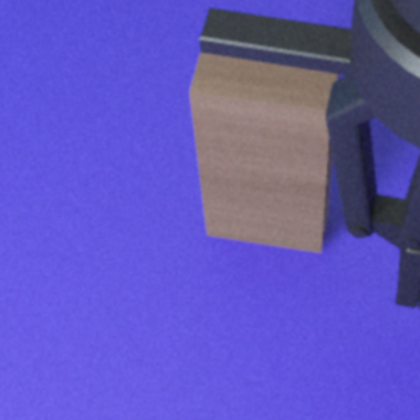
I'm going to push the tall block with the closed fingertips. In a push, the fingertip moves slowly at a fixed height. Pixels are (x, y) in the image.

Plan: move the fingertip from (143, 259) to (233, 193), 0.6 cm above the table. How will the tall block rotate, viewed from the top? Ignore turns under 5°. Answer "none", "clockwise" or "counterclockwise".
clockwise
